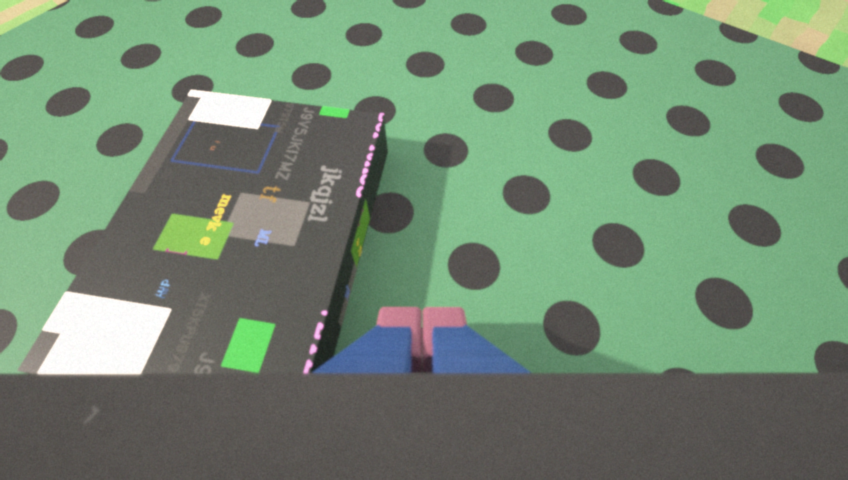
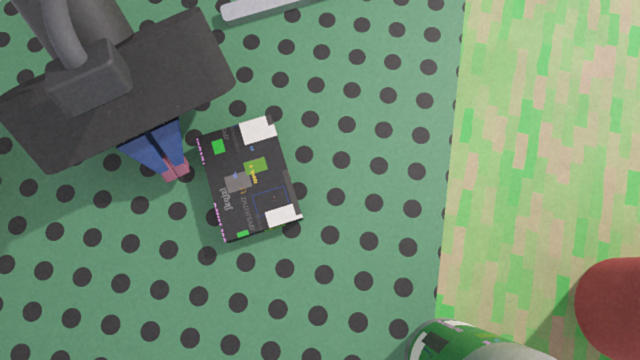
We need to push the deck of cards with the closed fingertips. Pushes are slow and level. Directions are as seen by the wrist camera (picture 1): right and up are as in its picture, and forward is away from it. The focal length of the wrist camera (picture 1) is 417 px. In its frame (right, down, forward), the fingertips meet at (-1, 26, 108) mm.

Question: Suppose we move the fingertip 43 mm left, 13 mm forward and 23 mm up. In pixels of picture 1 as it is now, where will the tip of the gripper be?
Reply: (272, 250)

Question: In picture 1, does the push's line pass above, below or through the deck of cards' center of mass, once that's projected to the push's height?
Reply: Through it

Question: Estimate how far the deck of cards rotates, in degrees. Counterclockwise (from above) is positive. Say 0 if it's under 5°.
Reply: 0

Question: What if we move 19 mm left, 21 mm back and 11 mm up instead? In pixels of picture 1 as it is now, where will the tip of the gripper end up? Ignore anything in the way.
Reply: (331, 310)
